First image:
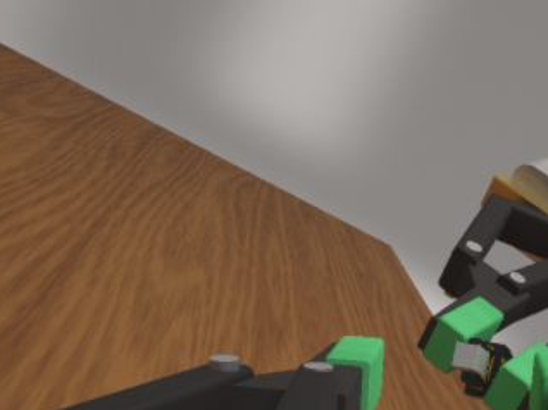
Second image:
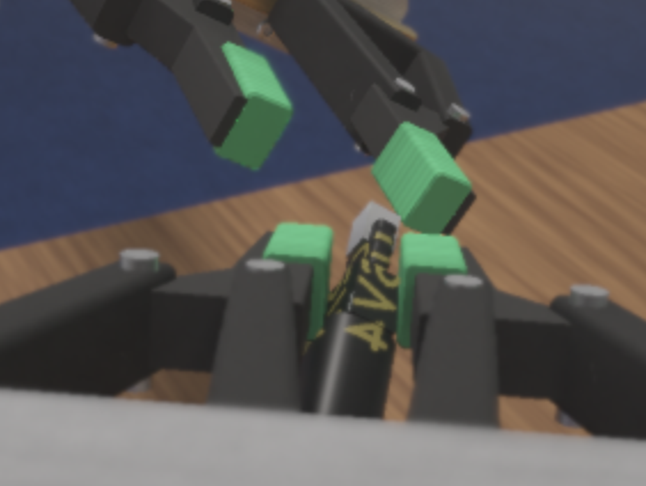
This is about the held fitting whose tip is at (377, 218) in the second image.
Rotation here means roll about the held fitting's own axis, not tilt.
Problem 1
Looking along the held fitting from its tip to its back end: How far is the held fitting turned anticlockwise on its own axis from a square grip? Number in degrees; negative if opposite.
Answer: +27
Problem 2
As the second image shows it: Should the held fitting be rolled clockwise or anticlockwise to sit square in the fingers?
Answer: anticlockwise
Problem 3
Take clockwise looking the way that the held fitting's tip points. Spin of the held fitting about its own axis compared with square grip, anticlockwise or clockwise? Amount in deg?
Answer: 27° clockwise
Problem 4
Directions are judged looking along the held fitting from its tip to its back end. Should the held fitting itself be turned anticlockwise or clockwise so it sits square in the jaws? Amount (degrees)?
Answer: 27° clockwise
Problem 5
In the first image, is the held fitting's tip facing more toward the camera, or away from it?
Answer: toward
